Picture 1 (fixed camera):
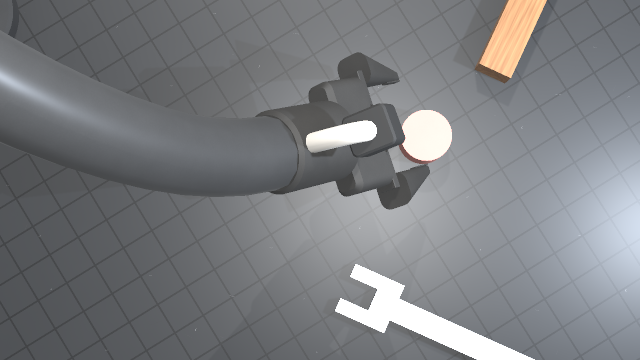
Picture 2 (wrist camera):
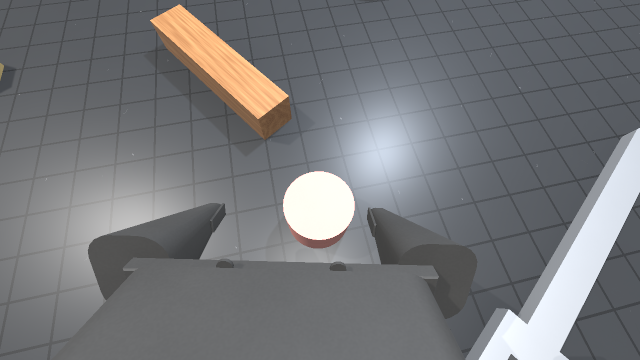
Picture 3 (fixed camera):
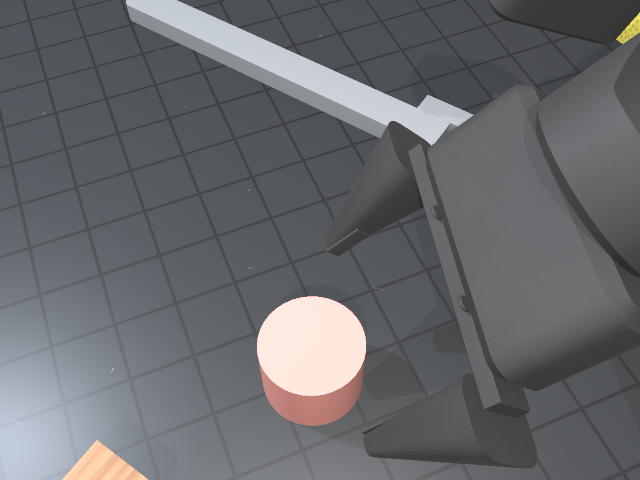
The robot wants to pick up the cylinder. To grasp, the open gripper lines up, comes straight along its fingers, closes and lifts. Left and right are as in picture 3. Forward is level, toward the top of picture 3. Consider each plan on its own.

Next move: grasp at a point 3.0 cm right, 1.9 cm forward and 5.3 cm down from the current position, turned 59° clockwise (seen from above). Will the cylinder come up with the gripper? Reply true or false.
false

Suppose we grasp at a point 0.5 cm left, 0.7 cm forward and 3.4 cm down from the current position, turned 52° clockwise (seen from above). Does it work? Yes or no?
Yes

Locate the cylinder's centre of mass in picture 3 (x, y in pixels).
[312, 361]

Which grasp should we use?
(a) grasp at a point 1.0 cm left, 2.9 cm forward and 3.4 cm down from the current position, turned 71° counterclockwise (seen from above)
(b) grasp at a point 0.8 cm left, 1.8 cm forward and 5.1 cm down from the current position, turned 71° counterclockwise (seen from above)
(b)

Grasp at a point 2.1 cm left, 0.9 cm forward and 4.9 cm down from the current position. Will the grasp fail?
No.
